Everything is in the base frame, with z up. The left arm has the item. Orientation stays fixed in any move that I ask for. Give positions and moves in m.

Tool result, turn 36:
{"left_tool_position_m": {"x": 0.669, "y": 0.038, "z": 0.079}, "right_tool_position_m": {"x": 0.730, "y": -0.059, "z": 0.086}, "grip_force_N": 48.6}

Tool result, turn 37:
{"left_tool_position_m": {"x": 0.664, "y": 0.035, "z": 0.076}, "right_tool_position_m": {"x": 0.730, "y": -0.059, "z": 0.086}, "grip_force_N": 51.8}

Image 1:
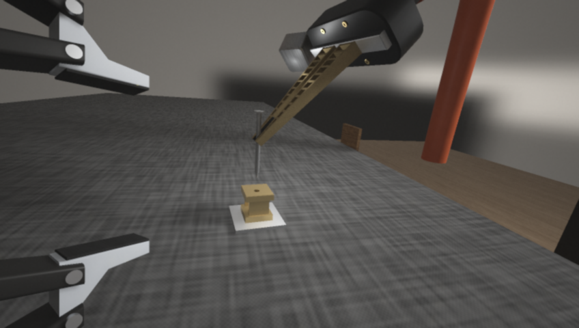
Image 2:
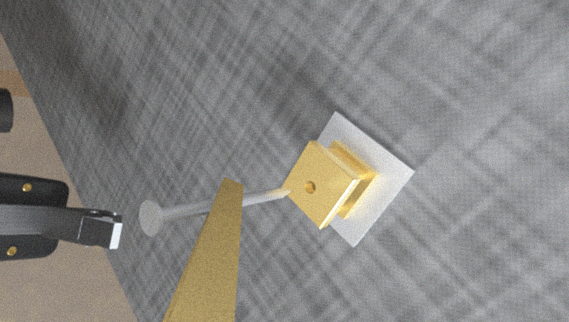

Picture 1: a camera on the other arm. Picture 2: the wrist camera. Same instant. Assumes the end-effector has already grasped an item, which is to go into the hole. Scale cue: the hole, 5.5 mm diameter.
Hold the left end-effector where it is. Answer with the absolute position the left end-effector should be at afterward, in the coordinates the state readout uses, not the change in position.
{"x": 0.664, "y": 0.035, "z": 0.076}
